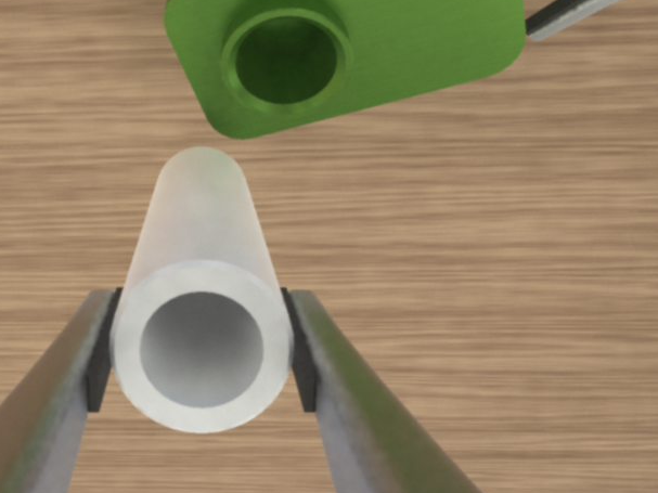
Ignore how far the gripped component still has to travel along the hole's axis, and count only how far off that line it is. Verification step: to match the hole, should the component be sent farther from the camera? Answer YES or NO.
NO
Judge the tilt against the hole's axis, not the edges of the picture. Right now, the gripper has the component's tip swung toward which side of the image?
Left
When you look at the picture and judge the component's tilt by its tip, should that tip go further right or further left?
The tip should go further right.
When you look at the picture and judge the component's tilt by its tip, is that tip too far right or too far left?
The tip is too far left.
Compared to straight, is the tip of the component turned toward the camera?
No
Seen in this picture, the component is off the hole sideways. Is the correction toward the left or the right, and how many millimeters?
Toward the right, 23.0 mm
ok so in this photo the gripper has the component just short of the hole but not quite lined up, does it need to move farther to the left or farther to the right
farther to the right
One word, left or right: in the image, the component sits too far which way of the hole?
left
